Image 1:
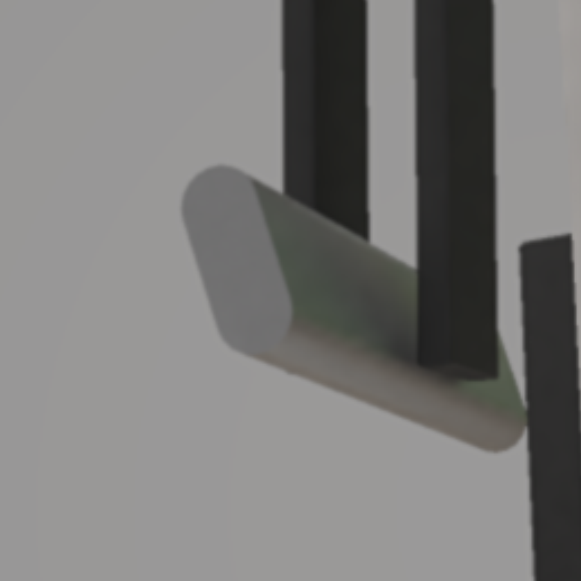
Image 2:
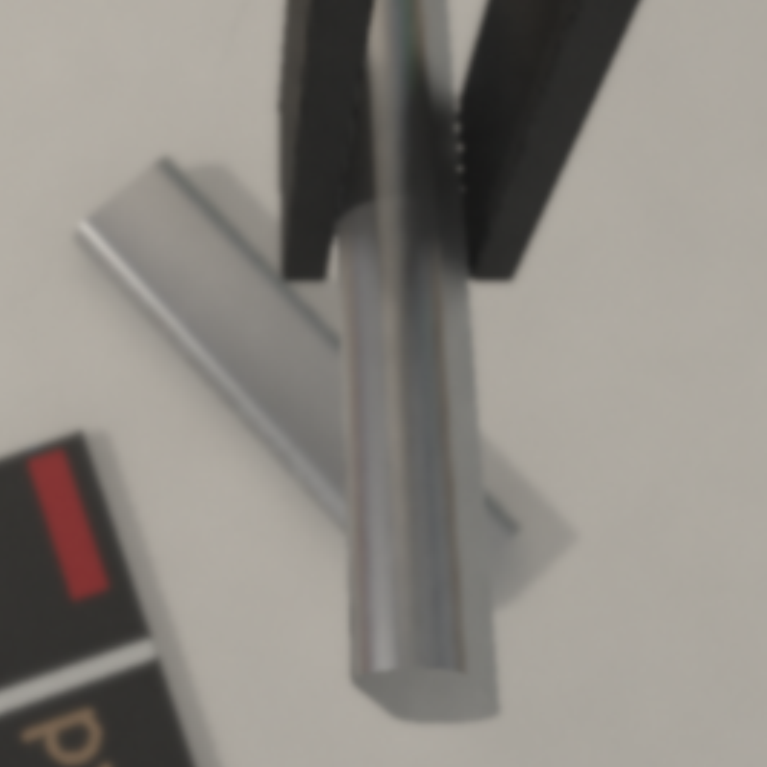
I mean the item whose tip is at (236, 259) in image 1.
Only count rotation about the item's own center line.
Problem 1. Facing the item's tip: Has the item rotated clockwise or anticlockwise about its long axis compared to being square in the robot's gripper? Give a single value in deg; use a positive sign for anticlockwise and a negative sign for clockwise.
19
